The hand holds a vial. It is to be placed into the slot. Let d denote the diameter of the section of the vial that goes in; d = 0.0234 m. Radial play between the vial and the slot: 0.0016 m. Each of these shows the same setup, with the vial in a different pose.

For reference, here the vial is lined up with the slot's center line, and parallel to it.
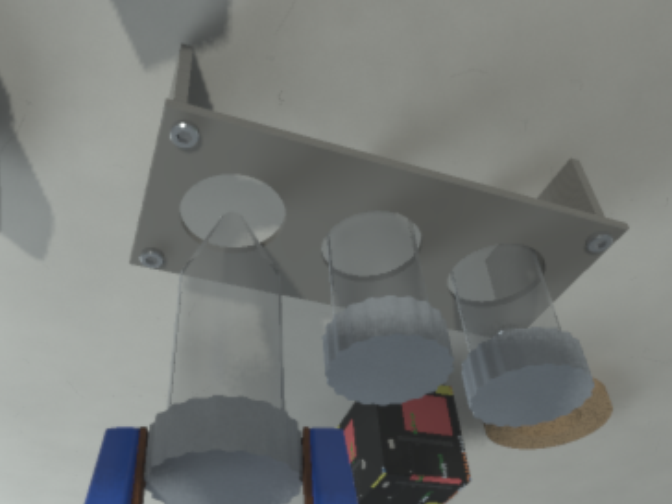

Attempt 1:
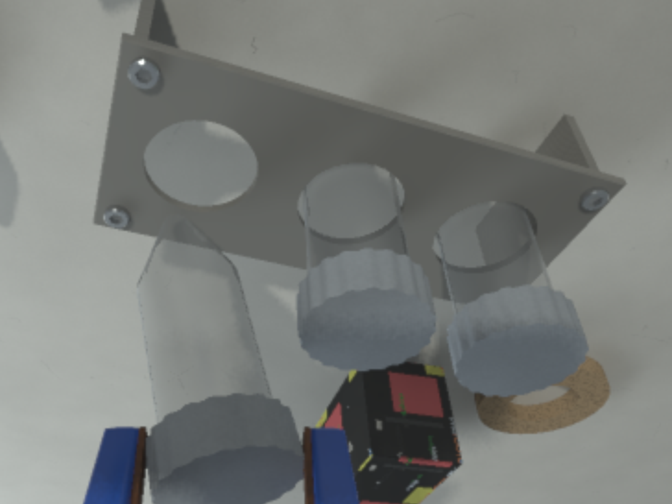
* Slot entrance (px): [200, 169]
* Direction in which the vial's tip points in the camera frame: [-0.23, -0.78, 0.58]

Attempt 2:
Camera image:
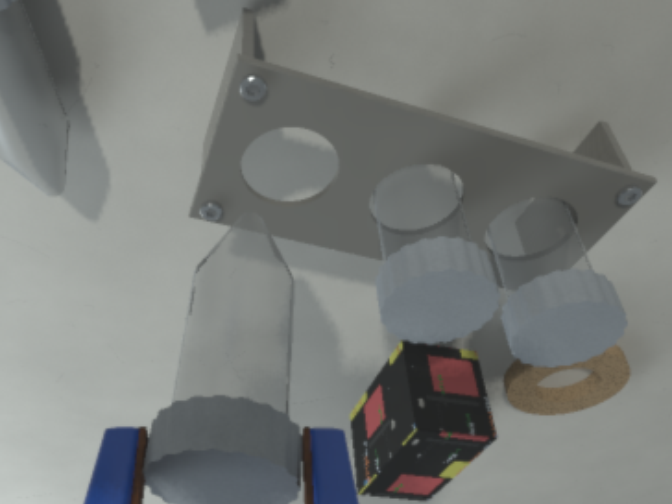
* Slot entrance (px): [289, 169]
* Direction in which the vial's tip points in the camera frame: [0.06, -0.79, 0.60]

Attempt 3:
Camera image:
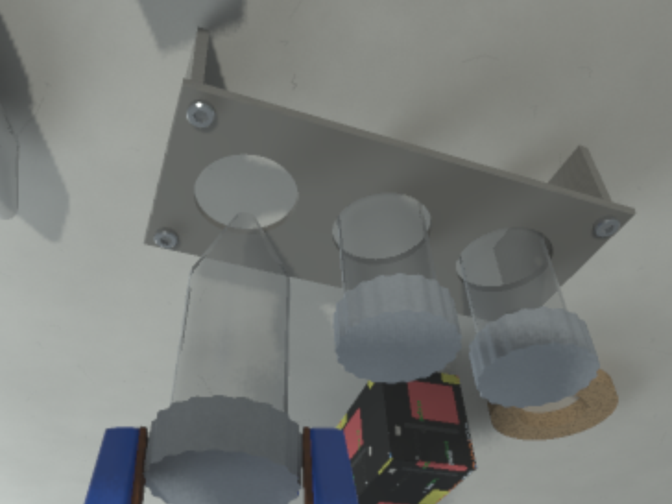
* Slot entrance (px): [245, 197]
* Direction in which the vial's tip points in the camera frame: [0.03, -0.80, 0.61]
